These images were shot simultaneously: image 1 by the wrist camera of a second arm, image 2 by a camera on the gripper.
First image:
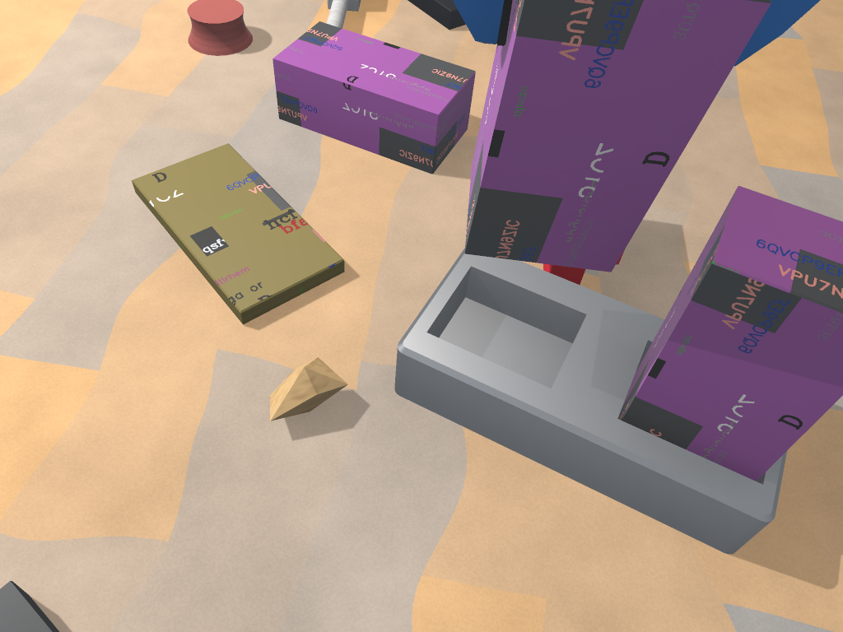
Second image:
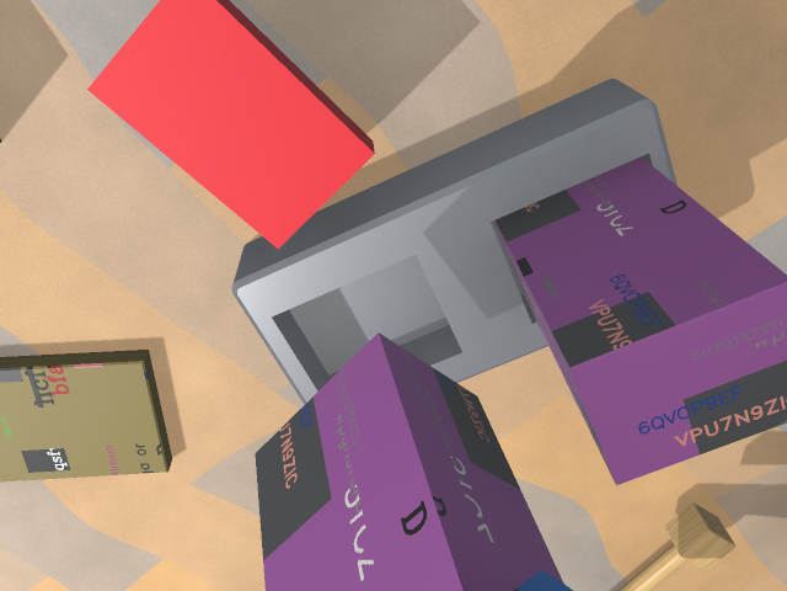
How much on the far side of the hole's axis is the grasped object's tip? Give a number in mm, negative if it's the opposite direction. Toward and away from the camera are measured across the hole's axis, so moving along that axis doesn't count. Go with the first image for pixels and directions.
4.3

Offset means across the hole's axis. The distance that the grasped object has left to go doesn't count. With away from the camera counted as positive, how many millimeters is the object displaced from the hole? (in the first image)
4.3 mm

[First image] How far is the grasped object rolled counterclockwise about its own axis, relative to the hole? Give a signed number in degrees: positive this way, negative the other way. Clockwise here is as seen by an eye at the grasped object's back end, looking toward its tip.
22.7

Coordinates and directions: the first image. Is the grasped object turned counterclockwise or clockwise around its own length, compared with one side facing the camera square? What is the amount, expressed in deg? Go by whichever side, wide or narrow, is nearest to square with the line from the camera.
Counterclockwise, 15.4°

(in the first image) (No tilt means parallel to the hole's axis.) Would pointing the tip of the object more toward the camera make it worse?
No

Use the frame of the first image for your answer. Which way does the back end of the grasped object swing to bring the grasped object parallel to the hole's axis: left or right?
Left

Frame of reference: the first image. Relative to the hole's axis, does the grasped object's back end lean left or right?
Right

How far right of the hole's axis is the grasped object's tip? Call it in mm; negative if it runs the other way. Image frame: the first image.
0.5
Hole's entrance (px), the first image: x=508, y=323
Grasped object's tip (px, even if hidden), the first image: x=538, y=217
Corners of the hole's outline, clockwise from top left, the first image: x=471, y=266, x=586, y=314, x=551, y=388, x=426, y=332
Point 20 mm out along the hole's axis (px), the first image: x=518, y=285
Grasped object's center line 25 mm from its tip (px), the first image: x=559, y=161
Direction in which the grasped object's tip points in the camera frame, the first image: [-0.08, 0.48, 0.87]
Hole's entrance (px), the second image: x=369, y=335
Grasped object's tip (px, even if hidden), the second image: x=367, y=423
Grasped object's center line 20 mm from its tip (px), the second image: x=384, y=487
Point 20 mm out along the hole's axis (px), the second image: x=372, y=373
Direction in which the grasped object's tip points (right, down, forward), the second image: [-0.21, -0.55, 0.81]
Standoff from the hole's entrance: 46.1 mm
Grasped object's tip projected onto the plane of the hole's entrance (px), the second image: x=362, y=324
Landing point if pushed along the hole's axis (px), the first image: x=512, y=314
